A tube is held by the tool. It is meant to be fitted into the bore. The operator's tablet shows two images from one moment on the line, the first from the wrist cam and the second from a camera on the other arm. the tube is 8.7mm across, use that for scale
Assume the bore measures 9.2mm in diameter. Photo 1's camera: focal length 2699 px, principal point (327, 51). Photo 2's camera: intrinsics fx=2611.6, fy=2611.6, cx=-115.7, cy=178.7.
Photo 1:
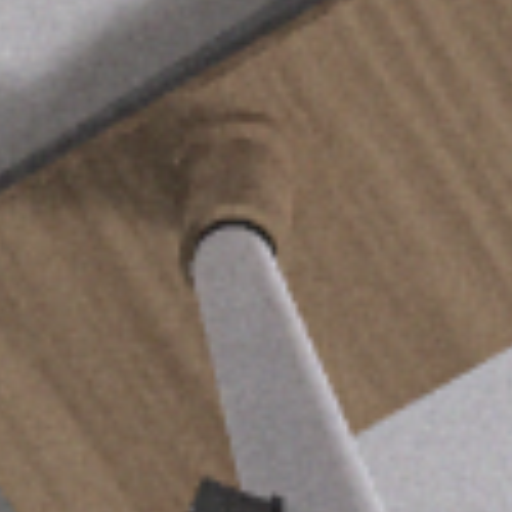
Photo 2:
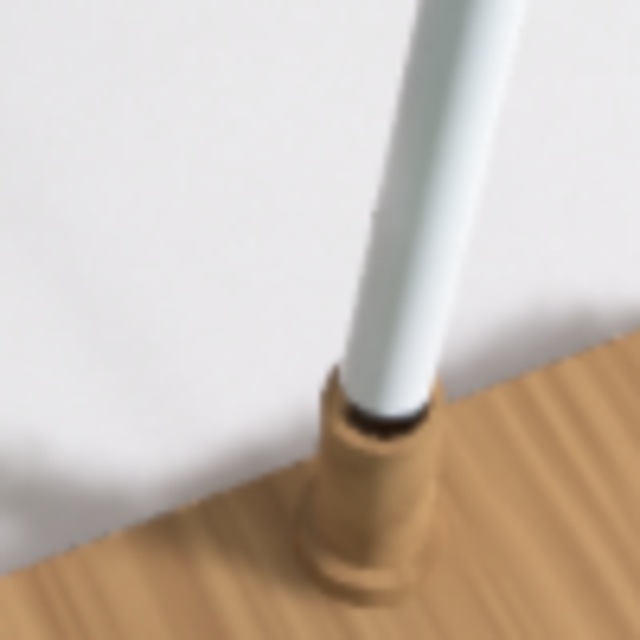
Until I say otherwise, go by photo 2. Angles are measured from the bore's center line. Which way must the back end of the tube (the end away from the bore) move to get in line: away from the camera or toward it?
Toward it

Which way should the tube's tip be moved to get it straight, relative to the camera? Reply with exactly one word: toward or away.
away
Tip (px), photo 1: (233, 268)
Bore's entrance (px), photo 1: (234, 257)
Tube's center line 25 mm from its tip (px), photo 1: (246, 307)
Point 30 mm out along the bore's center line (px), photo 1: (224, 358)
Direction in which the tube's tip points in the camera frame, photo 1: [-0.08, -0.07, 0.99]
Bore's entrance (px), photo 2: (383, 399)
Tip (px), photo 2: (384, 380)
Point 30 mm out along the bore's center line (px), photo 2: (400, 224)
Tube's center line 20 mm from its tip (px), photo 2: (417, 236)
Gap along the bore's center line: 3.5 mm
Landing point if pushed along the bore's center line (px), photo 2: (382, 399)
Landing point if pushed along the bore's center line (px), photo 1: (234, 257)
